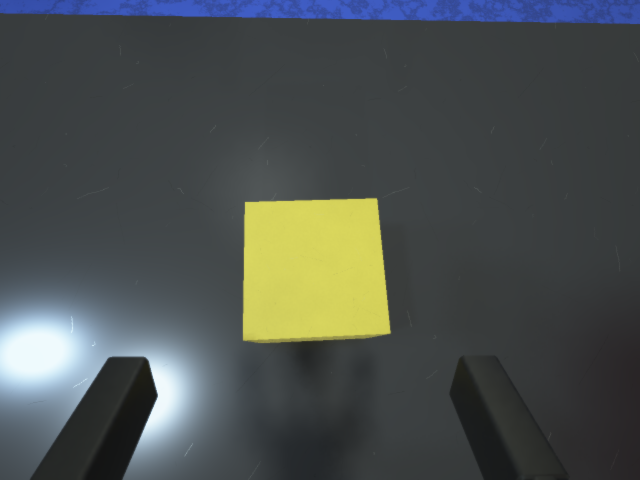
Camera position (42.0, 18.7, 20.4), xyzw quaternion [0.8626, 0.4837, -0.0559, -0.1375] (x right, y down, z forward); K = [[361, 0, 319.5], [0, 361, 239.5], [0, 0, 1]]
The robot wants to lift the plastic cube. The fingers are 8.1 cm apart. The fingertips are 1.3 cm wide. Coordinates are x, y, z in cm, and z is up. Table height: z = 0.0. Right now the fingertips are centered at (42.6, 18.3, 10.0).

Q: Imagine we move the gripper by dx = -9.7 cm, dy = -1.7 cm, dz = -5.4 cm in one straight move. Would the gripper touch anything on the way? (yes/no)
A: yes

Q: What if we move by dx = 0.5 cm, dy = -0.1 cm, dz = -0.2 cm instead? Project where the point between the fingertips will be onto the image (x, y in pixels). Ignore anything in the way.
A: (313, 395)

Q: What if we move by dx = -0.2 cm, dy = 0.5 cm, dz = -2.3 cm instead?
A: (315, 357)

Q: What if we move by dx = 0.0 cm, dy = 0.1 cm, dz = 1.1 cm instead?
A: (309, 377)

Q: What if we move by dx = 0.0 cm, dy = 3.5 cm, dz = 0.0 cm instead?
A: (411, 307)

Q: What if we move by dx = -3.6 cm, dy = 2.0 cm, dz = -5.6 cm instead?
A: (303, 270)

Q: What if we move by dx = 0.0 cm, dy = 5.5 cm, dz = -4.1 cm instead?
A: (422, 293)

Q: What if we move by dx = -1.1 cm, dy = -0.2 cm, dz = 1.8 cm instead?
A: (273, 342)
